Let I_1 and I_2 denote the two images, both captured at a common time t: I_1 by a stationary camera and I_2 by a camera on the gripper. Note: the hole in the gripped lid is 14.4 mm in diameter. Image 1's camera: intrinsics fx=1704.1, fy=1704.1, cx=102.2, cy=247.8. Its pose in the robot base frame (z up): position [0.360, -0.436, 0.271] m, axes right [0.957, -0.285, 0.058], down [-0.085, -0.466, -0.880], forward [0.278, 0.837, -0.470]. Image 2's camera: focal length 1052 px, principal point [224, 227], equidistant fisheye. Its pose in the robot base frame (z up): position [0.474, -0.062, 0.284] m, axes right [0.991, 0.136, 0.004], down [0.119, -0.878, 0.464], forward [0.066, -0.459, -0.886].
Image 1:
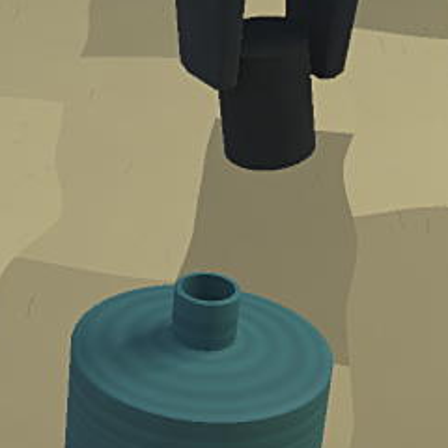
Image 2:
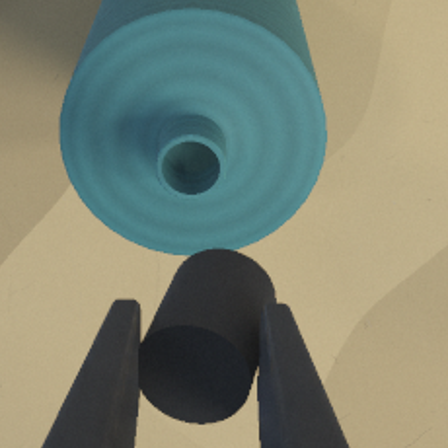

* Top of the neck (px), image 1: [208, 287]
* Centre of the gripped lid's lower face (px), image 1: [270, 148]
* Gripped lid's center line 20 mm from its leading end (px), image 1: [262, 57]
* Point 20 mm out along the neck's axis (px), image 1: [216, 202]
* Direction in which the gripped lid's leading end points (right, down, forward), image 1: [0.13, 0.84, 0.53]
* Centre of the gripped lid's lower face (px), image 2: [223, 294]
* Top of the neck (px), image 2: [190, 168]
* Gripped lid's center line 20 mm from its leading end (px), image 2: [198, 359]
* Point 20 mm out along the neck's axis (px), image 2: [188, 214]
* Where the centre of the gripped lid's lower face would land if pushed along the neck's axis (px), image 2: [223, 204]
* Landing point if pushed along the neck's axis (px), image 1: [252, 300]

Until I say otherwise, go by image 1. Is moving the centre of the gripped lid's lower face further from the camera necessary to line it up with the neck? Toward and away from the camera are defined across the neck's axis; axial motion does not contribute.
Yes

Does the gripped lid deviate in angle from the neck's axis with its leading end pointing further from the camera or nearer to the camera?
Further

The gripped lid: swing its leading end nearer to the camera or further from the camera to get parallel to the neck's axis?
Nearer

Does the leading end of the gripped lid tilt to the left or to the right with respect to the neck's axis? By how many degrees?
Right, 10°
